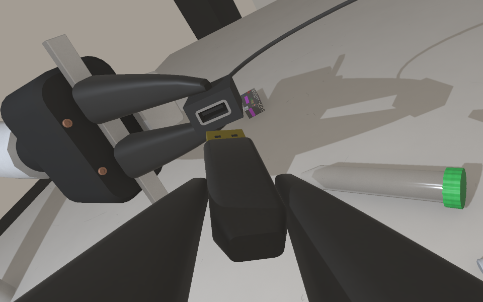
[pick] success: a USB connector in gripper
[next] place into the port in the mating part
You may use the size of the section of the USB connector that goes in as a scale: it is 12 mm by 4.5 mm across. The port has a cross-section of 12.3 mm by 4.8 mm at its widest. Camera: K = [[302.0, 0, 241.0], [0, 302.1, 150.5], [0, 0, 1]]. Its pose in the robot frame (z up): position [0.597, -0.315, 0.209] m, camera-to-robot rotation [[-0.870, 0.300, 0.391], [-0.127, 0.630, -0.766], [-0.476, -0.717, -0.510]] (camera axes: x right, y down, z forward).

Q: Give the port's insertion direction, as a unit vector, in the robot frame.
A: [0.25, -0.96, -0.14]
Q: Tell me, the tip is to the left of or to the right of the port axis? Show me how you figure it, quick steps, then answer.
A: Tip at (224, 136), port at (213, 112)
Gap along the axis ≈ 30.0 mm
Pushed straight in, it lands at (226, 109)
Its miss has a component of 12.4 px to the right
Scale that way ≈ 2.38 px/mm
Offset = 12.4 / 2.38 = 5.2 mm
So: Right
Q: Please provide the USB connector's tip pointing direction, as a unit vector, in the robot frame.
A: [0.37, -0.93, -0.10]
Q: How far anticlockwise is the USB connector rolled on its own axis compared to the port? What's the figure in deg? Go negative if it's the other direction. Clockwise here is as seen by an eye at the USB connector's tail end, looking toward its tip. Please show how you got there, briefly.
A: Across its tip, its midline runs from (206, 137) to (242, 135)
Matched to the port, that would run from (208, 144) to (240, 128)
So it's rolled about 23° clockwise
So: -23
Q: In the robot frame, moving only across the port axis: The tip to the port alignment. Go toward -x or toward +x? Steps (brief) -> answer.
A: Move to the right ≈ -5.2 mm, along [-0.78, -0.11, -0.61]
Move away from the viewer ≈ 2.4 mm, along [0.57, 0.26, -0.78]
x: -5.2 × -0.78 + 2.4 × 0.57 = 5.4 mm
So: +x
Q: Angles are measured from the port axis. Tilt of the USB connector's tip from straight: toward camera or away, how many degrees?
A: Away, 2°
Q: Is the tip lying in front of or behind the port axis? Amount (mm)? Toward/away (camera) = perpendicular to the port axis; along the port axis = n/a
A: In front, 2.4 mm
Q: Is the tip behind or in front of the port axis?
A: In front
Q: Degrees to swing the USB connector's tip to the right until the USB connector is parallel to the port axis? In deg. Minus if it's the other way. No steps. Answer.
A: 7
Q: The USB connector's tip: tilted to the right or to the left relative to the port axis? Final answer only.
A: Left
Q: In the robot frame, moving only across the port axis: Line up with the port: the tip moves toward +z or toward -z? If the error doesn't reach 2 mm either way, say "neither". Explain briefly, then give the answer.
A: Move to the right ≈ -5.2 mm, along [-0.78, -0.11, -0.61]
Move away from the viewer ≈ 2.4 mm, along [0.57, 0.26, -0.78]
z: -5.2 × -0.61 + 2.4 × -0.78 = 1.3 mm
So: neither
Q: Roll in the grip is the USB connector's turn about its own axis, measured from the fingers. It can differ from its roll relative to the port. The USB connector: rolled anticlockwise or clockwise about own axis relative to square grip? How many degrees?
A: Clockwise, 2 degrees
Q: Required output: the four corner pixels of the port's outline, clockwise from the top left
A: (197, 113), (224, 101), (229, 112), (202, 123)
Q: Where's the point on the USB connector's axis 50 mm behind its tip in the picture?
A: (253, 234)
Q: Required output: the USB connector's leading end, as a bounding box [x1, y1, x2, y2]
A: [205, 128, 242, 143]
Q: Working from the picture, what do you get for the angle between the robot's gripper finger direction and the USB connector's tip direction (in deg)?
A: 12 degrees
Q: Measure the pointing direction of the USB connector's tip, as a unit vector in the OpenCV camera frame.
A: [-0.16, -0.40, 0.90]
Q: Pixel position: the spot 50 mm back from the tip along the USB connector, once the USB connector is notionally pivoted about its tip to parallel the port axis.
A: (216, 241)
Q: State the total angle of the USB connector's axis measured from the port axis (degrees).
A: 8 degrees
